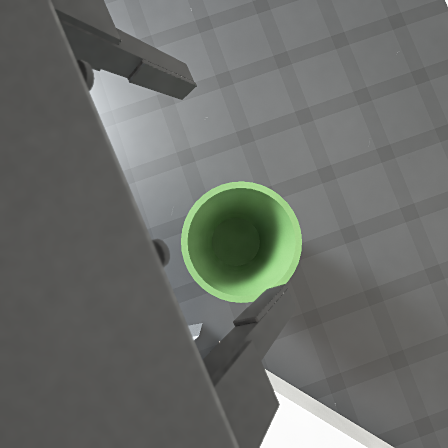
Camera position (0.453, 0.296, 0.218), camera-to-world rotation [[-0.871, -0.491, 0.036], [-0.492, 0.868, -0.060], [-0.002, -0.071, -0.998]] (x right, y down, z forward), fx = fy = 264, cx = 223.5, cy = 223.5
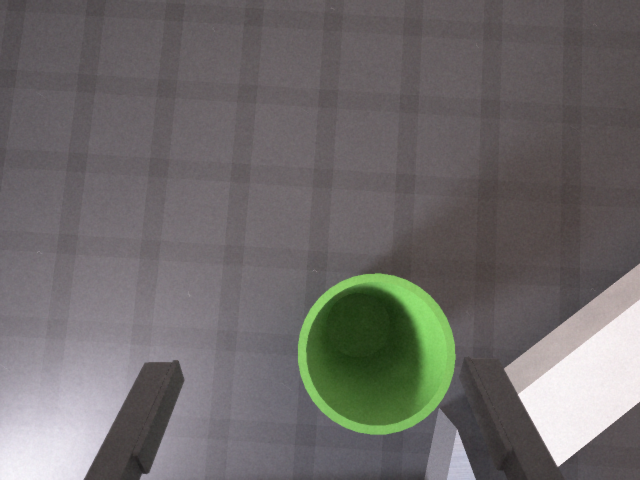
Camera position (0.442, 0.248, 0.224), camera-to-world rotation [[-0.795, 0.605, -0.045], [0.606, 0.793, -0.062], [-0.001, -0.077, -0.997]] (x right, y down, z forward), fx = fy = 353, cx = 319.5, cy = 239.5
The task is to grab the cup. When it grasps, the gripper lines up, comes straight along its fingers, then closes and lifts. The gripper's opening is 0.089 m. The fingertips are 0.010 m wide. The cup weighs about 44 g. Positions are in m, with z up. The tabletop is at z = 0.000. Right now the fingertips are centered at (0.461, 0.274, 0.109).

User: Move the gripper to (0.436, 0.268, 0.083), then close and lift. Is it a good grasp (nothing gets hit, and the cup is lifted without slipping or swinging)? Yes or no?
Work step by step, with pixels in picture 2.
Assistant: Open fingertips: (251, 297) and (475, 295)
Their height above the table: 0.083 m
Way in: clear.
Between the pads: nothing. They close 0.007 m short of it.
Answer: No
